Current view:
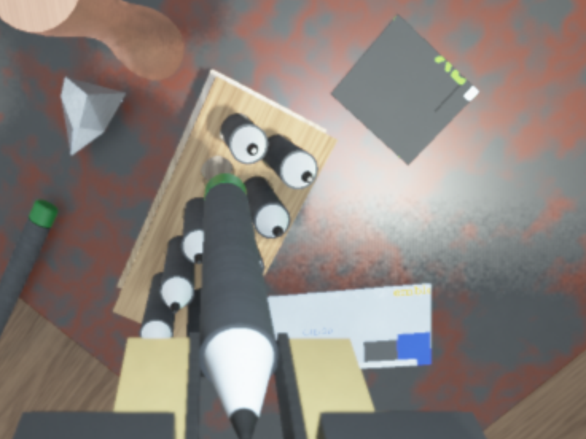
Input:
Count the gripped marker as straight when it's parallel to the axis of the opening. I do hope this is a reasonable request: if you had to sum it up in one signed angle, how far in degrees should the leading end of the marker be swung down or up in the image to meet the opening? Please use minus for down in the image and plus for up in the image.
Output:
-6°
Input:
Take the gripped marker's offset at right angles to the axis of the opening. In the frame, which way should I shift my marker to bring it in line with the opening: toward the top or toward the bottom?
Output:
bottom
